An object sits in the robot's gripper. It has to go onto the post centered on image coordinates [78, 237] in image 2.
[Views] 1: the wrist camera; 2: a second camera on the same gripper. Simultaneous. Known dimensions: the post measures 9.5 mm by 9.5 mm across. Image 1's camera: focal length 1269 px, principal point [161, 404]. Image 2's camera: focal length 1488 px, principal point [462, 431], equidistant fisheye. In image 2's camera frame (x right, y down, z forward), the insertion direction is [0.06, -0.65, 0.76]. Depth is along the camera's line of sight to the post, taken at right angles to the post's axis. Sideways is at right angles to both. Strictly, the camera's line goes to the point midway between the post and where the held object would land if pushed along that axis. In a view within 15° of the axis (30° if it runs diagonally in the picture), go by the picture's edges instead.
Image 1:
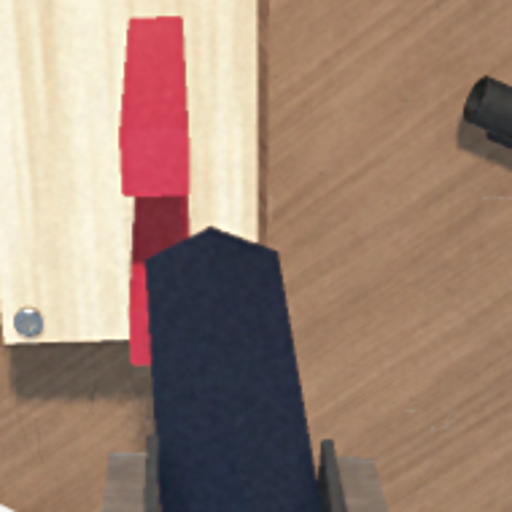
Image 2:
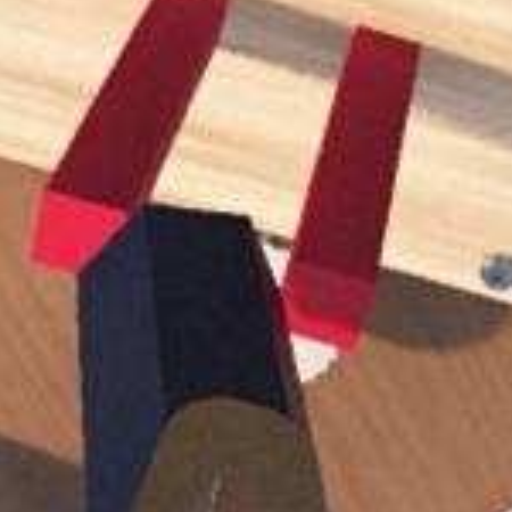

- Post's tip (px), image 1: [154, 163]
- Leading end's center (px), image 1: [211, 282]
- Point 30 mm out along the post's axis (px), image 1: [153, 257]
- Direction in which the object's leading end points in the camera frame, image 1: [-0.05, -0.74, 0.67]
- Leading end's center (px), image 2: [179, 282]
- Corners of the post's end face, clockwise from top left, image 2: [41, 189], [128, 213], [114, 284], [30, 261]
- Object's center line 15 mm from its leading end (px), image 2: [192, 383]
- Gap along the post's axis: 11.8 mm
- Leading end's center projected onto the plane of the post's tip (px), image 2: [204, 215]
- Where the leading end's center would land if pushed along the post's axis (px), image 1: [208, 245]
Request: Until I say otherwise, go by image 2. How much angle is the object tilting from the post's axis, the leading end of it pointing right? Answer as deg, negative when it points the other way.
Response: -16
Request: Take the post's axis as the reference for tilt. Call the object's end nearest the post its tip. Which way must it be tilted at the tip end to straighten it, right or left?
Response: right
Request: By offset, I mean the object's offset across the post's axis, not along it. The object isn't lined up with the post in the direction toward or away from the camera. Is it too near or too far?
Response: Too near
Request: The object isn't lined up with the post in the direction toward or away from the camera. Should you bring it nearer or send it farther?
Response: Farther
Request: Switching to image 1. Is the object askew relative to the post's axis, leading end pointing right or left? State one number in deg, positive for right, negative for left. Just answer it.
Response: -2
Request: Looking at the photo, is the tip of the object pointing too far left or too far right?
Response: It's pointing too far left.
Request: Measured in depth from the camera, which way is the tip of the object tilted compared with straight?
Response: Toward the camera
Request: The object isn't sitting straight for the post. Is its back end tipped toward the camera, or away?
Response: Away
